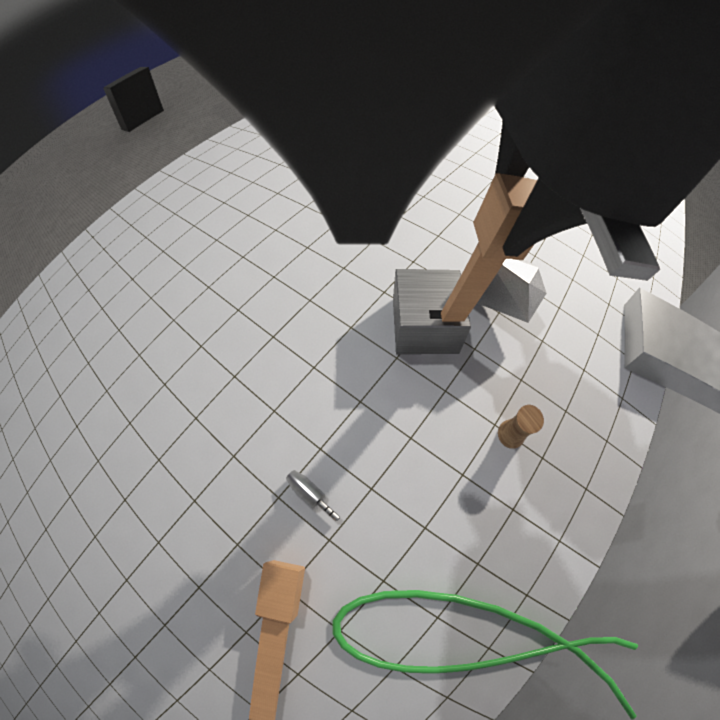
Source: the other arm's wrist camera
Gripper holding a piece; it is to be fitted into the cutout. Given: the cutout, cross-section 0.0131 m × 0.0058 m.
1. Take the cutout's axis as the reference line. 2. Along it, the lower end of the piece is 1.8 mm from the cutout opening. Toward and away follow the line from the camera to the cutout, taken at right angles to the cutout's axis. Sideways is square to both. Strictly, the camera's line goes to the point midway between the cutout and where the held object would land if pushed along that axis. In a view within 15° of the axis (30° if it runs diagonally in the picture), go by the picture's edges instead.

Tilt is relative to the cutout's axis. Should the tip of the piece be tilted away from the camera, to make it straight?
No
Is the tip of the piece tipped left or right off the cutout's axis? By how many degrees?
Left, 7°
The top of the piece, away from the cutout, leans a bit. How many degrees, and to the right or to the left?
7° to the right
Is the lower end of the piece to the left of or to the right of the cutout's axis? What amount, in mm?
Right, 7 mm
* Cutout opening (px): (440, 314)
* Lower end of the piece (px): (452, 317)
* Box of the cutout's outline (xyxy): [428, 310, 452, 318]
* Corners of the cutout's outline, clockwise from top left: (428, 310), (451, 310), (452, 318), (429, 318)
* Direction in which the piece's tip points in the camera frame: [-0.06, 0.36, 0.93]
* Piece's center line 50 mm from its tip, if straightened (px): (472, 255)
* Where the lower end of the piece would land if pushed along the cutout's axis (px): (451, 319)
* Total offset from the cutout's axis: 7 mm
